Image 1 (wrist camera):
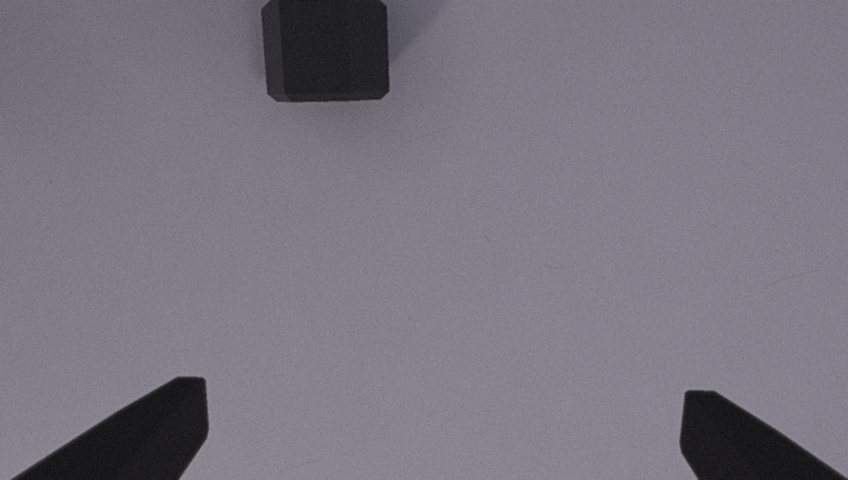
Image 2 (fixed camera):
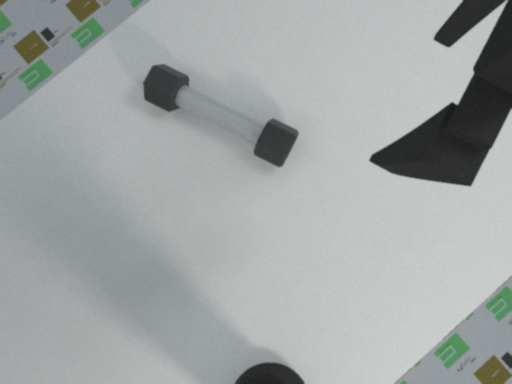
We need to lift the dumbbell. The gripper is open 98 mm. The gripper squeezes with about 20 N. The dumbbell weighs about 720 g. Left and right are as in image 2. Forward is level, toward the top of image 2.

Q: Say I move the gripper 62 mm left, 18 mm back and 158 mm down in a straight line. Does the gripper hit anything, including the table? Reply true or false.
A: true
